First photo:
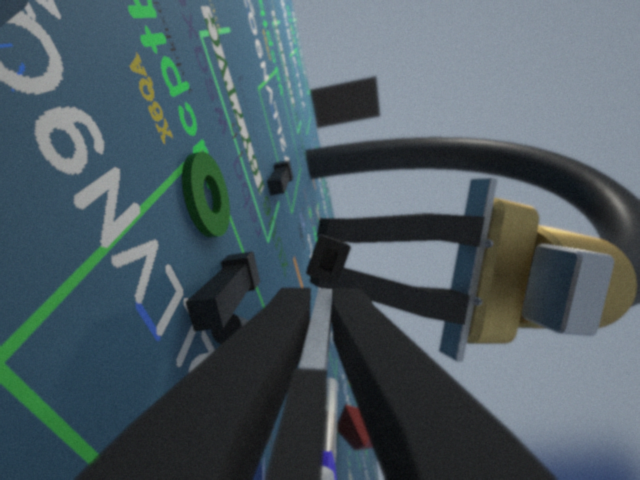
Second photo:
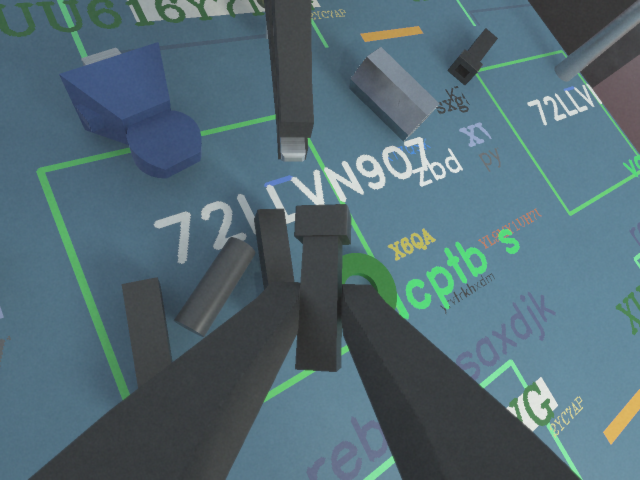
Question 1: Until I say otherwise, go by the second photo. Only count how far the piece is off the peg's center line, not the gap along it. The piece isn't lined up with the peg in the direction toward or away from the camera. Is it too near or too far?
Too far
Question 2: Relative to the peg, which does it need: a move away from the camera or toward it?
toward
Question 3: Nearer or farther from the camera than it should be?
farther
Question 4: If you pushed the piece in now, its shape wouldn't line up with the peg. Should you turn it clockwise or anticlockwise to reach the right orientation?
Turn it clockwise.
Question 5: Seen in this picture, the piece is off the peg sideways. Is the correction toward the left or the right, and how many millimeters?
Toward the left, 9 mm
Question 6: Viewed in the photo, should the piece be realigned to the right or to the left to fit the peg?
Left
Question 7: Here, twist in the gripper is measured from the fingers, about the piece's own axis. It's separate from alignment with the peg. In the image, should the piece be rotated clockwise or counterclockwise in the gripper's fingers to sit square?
clockwise
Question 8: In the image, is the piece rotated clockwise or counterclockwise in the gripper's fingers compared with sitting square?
counterclockwise
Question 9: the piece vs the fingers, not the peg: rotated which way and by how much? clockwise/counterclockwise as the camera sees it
counterclockwise, 11°
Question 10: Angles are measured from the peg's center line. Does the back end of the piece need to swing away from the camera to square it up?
No
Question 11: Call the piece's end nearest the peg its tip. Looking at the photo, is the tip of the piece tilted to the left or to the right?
To the right.
